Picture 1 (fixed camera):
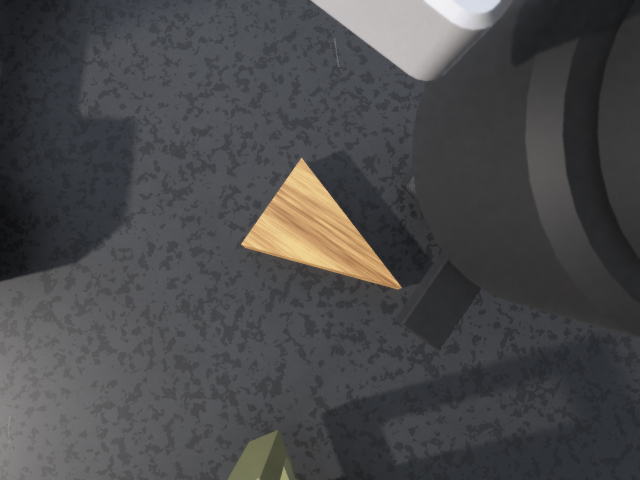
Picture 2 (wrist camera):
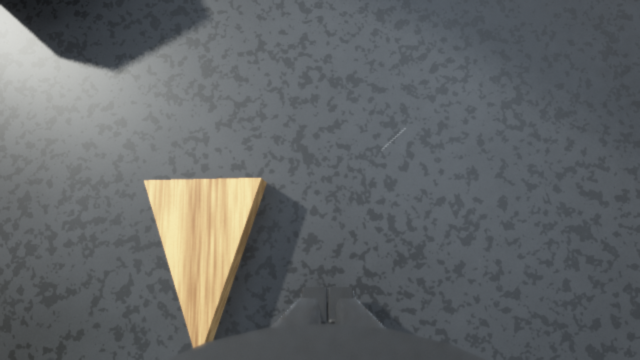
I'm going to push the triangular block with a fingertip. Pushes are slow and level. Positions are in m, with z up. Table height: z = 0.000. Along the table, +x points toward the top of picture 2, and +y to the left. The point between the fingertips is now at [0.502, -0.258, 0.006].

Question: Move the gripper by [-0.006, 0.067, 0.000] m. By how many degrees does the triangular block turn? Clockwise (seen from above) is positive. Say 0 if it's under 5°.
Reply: 44

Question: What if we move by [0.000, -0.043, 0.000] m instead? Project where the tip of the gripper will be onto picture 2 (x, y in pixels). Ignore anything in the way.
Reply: [443, 296]
